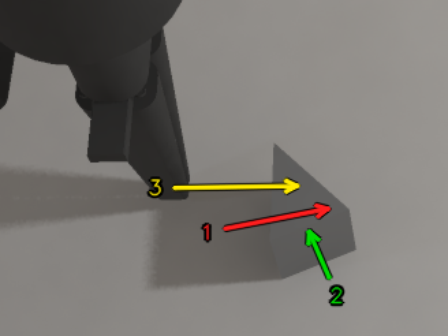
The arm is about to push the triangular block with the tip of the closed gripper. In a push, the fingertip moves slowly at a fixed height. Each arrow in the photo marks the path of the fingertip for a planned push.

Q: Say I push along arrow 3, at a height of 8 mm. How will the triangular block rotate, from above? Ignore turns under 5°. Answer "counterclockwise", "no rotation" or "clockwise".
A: clockwise
